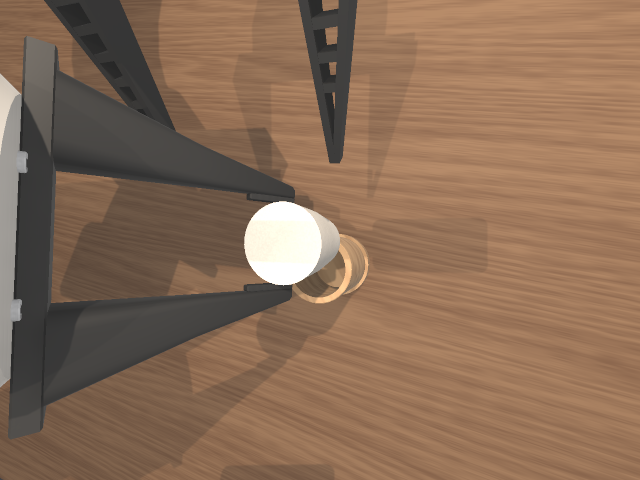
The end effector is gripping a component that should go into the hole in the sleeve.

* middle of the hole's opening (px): (317, 268)
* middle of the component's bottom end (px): (316, 241)
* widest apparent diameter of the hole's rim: 57 px
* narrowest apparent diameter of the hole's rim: 54 px
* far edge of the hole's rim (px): (291, 270)
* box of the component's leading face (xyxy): [293, 216, 340, 265]
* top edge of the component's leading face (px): (313, 216)
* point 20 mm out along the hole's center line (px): (304, 271)
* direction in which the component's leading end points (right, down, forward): [0.28, -0.02, 0.96]
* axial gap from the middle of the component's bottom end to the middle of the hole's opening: 4.5 mm
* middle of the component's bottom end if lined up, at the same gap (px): (314, 269)
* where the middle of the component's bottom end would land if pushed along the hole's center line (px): (318, 241)

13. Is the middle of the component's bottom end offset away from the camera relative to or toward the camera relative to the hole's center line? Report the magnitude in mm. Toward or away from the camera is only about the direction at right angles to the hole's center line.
toward, 2.0 mm

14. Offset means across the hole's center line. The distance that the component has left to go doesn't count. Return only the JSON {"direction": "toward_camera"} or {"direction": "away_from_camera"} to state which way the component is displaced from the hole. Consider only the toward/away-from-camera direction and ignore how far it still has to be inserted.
{"direction": "toward_camera"}

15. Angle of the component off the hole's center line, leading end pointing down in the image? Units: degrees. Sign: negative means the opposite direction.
-2

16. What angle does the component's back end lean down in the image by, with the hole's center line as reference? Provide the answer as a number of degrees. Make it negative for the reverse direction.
2
